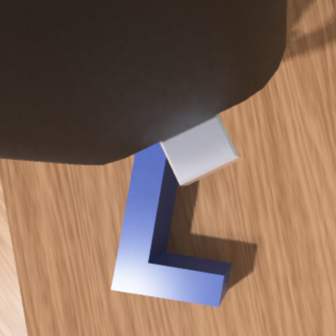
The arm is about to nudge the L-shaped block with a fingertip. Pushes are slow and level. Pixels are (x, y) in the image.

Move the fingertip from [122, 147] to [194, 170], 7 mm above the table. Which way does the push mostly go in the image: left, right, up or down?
right

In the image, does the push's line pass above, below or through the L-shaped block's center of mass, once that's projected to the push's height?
Above it

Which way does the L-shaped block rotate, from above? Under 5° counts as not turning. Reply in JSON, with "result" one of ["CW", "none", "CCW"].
{"result": "CW"}
